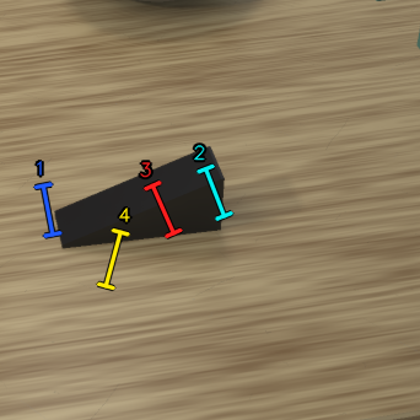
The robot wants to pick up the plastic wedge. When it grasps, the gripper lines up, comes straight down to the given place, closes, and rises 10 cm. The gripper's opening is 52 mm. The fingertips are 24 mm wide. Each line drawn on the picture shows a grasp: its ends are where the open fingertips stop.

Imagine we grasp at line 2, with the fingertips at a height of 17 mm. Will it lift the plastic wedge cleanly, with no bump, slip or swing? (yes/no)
yes
